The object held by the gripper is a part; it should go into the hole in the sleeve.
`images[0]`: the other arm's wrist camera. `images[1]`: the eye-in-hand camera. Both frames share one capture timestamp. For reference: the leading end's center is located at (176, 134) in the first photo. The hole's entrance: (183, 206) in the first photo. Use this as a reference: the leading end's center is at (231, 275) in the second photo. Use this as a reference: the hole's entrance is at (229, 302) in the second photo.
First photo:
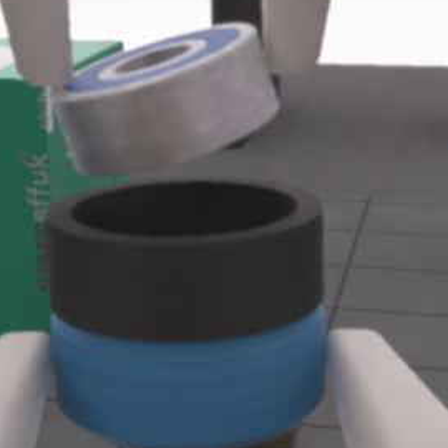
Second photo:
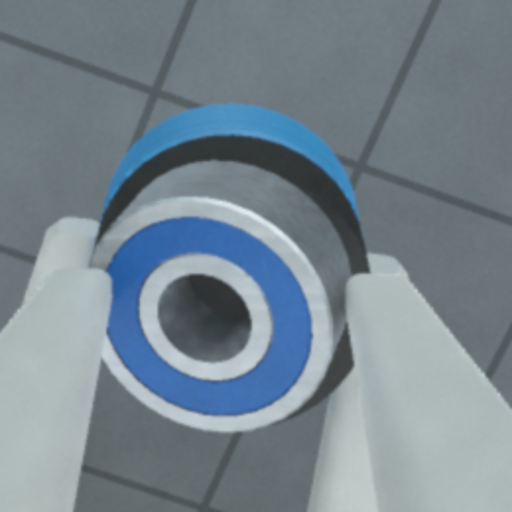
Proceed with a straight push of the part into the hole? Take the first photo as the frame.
No. Swing the part's tail end 15 degrees right and 4 degrees farther from the camera, pivoting on its leading end. Shift the part 1 mm right and 7 mm closer to the camera. Then push it straight in.
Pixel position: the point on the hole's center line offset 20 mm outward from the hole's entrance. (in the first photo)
(177, 34)
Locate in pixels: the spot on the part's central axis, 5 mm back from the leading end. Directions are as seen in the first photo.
(163, 95)
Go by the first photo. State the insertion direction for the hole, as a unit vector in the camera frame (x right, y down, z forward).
[0.04, 0.98, 0.18]
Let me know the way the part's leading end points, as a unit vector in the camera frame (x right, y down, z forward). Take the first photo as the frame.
[0.30, 0.92, 0.24]
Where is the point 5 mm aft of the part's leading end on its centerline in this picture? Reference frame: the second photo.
(217, 297)
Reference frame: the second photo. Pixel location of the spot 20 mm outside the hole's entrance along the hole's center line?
(228, 394)
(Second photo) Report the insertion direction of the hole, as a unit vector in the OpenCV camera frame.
[0.04, -0.27, 0.96]
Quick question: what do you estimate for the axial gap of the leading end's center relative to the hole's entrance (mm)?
7 mm
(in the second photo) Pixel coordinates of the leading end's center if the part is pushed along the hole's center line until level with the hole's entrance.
(231, 246)
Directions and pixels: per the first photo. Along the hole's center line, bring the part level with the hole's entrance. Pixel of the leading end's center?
(178, 193)
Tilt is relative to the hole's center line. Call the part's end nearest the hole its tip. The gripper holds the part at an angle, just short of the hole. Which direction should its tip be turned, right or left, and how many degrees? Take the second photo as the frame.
Left, 16 degrees
